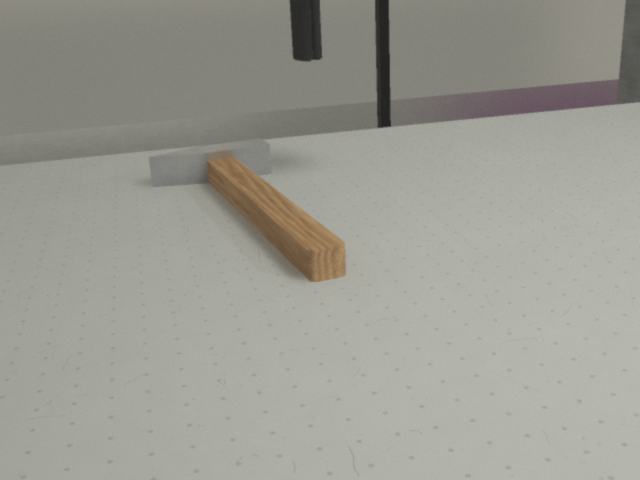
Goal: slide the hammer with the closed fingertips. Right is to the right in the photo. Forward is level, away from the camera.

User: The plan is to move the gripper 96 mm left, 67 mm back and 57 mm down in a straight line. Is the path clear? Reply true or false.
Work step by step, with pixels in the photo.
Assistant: Path of the gripper's tip: [307, 59] to [179, 157]
Height above the table: 86 mm to 29 mm
Nothing is in the way.
Answer: true
